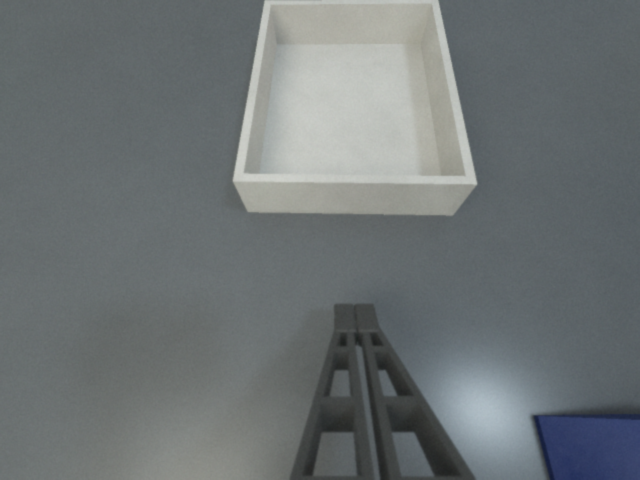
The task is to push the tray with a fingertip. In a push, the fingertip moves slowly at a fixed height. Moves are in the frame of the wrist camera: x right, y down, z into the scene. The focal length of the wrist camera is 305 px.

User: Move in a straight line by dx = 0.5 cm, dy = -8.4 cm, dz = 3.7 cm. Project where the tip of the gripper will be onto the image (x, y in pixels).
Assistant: (355, 126)

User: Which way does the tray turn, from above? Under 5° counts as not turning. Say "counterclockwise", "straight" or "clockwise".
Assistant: straight
